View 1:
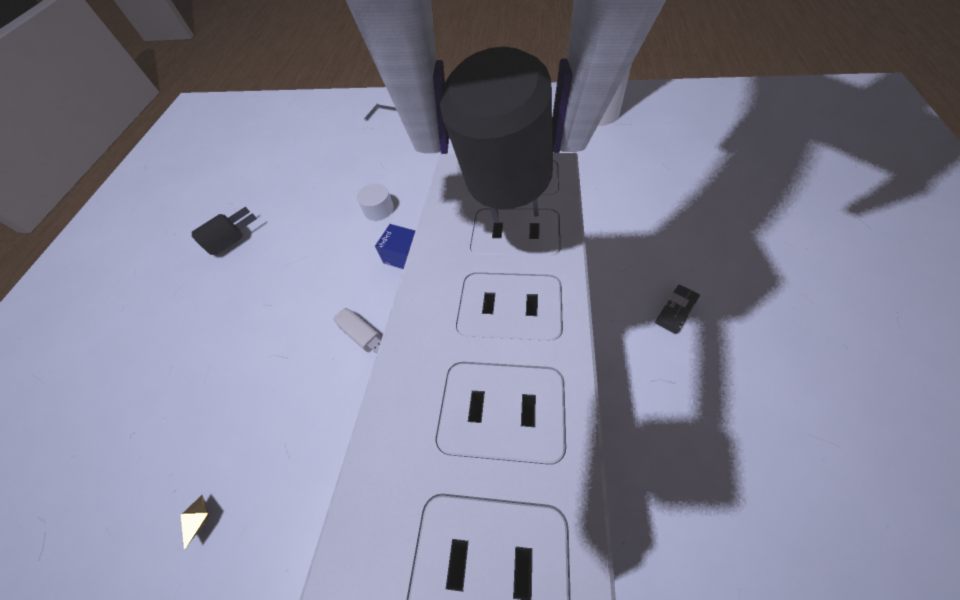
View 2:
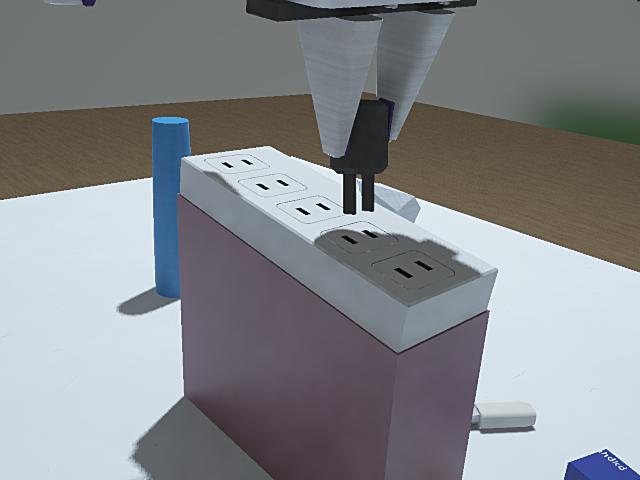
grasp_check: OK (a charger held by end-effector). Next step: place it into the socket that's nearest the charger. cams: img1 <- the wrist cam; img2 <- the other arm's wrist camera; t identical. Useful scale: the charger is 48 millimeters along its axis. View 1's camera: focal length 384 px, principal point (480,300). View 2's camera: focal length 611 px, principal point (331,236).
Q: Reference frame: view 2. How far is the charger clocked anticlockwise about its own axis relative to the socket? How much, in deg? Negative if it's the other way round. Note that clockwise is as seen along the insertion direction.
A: 6
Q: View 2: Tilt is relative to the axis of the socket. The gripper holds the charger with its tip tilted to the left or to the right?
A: The tip is tilted to the right.
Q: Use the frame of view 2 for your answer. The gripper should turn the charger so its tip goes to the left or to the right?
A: So the tip goes to the left.
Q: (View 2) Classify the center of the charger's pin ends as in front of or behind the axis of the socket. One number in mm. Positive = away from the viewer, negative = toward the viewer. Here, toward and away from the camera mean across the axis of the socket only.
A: 1.8
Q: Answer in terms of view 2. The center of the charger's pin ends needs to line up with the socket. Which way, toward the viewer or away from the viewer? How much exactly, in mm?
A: toward, 1.8 mm
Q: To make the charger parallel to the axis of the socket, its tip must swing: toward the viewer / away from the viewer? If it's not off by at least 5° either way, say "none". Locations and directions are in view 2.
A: away
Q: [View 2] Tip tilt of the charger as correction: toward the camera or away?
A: As correction, the tip should be tilted 16° away from the camera.
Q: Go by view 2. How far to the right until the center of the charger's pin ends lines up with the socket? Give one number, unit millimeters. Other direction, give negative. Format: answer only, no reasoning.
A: 2.2
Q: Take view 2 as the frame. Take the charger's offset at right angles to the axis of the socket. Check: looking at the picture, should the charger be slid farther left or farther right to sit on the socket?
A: Farther right
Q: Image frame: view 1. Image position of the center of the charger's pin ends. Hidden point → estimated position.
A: (515,211)
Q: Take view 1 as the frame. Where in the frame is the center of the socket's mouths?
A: (515,230)
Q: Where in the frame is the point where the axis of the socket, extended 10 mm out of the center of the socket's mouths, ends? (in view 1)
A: (515,207)
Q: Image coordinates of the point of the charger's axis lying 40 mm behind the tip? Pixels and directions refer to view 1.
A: (497,111)
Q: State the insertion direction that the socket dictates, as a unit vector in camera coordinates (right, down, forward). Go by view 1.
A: [0.07, 0.62, 0.78]
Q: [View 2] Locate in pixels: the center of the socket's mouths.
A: (359,236)
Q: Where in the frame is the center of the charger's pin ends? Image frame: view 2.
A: (359,212)
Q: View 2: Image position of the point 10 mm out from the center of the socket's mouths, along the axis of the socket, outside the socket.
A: (363,216)
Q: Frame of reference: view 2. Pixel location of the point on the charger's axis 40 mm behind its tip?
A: (358,120)
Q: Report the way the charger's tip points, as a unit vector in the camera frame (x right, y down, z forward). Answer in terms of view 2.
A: [0.01, 0.99, 0.16]
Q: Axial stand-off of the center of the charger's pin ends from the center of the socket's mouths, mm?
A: 10.6 mm
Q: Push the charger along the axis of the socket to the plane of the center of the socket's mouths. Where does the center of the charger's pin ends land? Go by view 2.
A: (355,234)
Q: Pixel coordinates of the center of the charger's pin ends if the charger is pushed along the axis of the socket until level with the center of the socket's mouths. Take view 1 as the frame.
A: (515,236)
